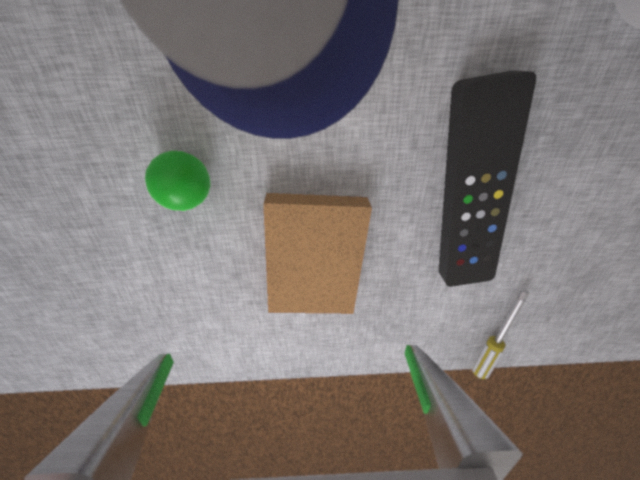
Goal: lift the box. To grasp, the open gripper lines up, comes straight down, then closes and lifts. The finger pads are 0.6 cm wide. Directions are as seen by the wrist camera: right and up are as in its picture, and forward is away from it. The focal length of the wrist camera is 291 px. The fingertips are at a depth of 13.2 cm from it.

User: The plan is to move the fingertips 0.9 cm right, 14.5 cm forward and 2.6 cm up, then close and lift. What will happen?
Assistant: It's held firmly, and lifts cleanly.

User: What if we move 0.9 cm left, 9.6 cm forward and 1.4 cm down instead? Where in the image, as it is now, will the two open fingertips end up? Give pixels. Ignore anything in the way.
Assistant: (224, 324) and (358, 320)

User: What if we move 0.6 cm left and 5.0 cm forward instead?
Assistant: (203, 324) and (372, 319)
